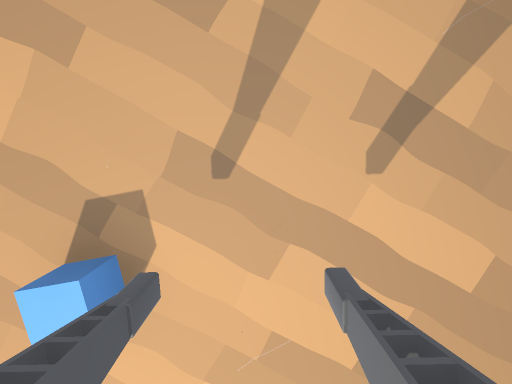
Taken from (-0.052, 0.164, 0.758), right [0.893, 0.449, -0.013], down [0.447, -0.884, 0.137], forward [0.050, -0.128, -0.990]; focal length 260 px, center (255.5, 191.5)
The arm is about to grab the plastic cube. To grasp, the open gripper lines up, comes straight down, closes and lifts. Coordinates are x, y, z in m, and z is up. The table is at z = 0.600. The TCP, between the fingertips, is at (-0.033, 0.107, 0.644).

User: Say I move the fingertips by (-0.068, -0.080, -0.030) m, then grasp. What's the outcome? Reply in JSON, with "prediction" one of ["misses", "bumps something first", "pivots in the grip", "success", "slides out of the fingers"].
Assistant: {"prediction": "success"}

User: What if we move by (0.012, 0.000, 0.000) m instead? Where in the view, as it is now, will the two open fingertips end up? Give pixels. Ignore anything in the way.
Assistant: (183, 296) and (346, 292)
